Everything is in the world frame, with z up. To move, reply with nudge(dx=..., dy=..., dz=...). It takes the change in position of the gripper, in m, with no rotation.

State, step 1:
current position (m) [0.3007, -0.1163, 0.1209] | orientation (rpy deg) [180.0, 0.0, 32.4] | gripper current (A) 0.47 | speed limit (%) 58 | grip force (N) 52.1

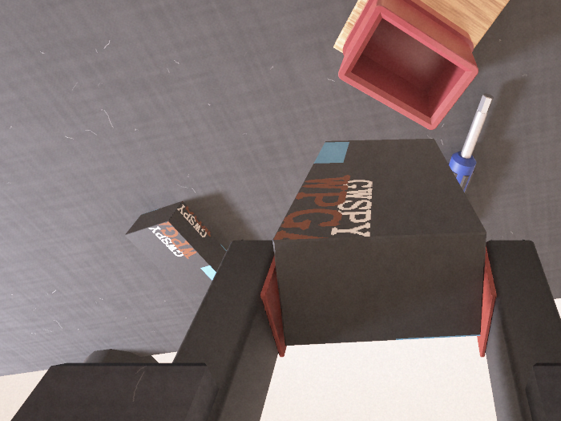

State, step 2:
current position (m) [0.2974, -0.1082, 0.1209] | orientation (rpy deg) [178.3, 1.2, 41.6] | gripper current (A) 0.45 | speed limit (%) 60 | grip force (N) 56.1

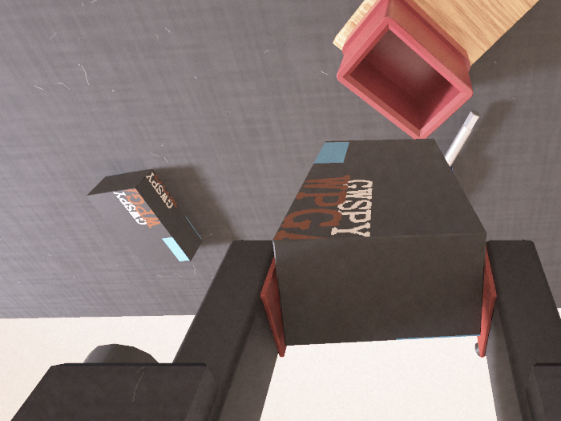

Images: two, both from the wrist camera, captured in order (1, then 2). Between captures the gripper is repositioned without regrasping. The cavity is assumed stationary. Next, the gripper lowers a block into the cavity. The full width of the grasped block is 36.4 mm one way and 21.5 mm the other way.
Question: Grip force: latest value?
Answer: 56.1 N
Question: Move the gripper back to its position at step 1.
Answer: nudge(dx=0.0033, dy=-0.0081, dz=0.0000)
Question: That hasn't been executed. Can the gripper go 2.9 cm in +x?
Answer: nudge(dx=0.0290, dy=0.0000, dz=0.0000)
